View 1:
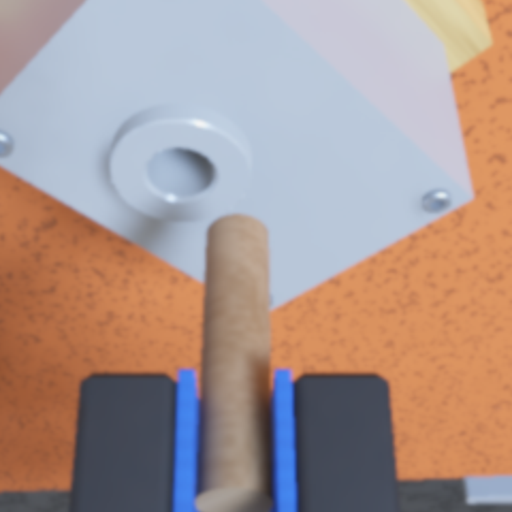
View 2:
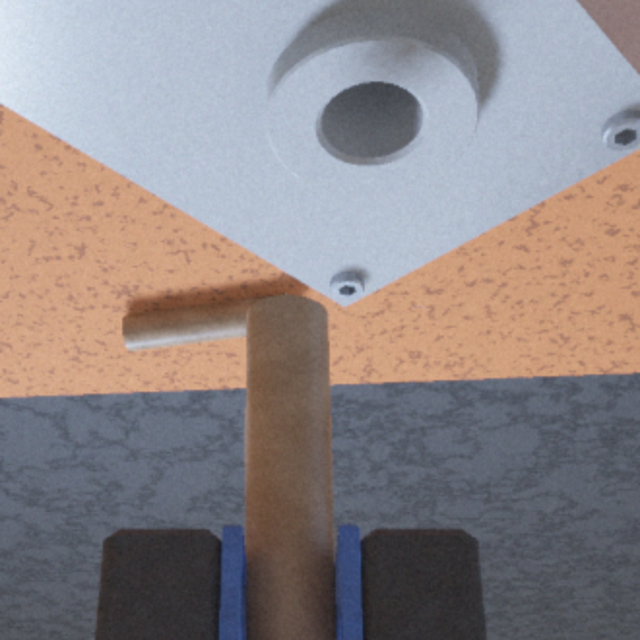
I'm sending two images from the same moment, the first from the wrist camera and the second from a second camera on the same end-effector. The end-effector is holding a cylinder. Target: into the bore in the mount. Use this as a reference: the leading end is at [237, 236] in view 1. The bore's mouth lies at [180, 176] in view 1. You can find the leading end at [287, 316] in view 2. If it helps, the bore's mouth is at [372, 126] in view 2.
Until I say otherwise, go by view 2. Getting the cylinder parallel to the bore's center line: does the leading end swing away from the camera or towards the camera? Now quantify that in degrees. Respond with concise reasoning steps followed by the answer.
Leading end at [287, 316]
30 mm back along its center line: [289, 536]
If it were straight, that would be at [286, 532]
The difference has a component of 4.3 px away from the camera
At about 2.85 px/mm, that's 4.3 / 2.85 = 1.5 mm
Its tail end leans asin(1.5 / 30) = 3° that way, so its leading end points towards the camera
=> 3 degrees away
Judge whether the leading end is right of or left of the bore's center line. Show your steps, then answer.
Leading end at [287, 316], bore at [372, 126]
Gap along the axis ≈ 22.6 mm
Pushed straight in, it lands at [287, 175]
Its miss has a component of 85.3 px left
Scale that way ≈ 7.48 px/mm
Offset = 85.3 / 7.48 = 11.4 mm
=> left
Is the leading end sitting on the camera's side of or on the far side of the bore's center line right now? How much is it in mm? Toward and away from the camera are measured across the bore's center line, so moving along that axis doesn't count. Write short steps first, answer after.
View 2: leading end at [287, 316], bore at [372, 126]
View 1: leading end at [237, 236], bore at [180, 176]
Let g be the gap along the axis, d the offset away from view 2's camera, and s the offset to the right in view 2
s ≈ -11.4 mm
In view 2 it looks 22.0 mm out along the axis: 0.74 g + 0.68 d + 0.04 s = 22.0
In view 1 it looks 9.3 mm out along the axis: 0.72 g - 0.69 d + 0.1 s = 9.3
Solving: g = 22.6 mm, d = 8.4 mm
=> 8.4 mm to the far side
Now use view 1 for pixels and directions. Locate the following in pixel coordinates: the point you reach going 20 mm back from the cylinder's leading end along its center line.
[236, 331]
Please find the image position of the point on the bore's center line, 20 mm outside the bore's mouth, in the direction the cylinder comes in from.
[176, 257]
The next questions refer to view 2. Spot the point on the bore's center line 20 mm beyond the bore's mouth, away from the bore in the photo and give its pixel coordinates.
[376, 256]
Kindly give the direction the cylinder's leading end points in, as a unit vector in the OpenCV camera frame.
[-0.01, -0.96, 0.29]
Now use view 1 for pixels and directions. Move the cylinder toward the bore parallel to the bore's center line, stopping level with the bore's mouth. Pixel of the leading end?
[237, 140]
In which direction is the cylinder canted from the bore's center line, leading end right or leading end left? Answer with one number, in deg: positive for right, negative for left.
+1
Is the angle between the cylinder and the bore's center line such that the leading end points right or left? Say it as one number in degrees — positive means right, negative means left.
+1
